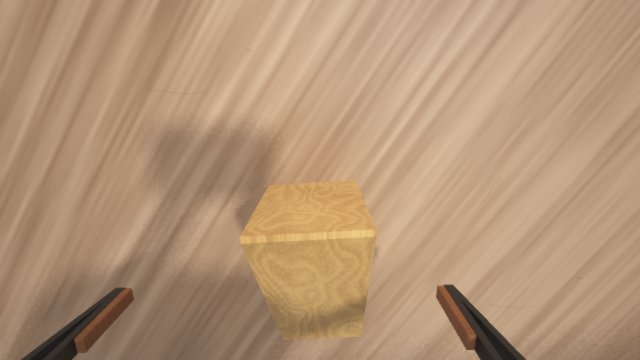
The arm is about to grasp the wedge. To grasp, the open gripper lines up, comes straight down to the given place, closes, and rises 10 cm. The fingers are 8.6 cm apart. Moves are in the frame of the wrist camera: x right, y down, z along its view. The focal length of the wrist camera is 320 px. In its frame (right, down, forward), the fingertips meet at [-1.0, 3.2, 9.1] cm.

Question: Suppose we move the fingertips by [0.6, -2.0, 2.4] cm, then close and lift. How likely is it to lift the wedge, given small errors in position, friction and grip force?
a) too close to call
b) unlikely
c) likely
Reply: c
